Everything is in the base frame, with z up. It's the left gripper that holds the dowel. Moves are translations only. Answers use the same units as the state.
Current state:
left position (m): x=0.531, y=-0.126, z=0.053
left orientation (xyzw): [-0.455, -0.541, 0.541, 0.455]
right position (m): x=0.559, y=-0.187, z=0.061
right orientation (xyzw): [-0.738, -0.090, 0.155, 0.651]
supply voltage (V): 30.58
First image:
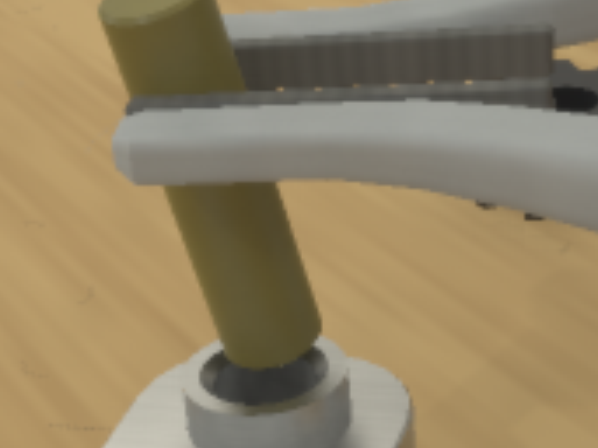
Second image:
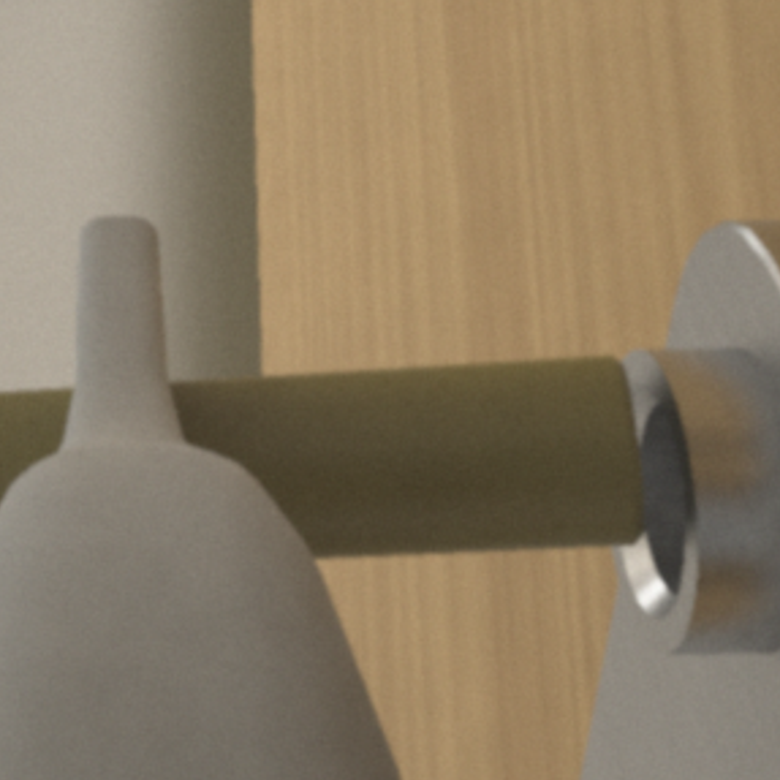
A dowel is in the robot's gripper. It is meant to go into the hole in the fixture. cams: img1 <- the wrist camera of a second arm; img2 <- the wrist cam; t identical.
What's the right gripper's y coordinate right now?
-0.187
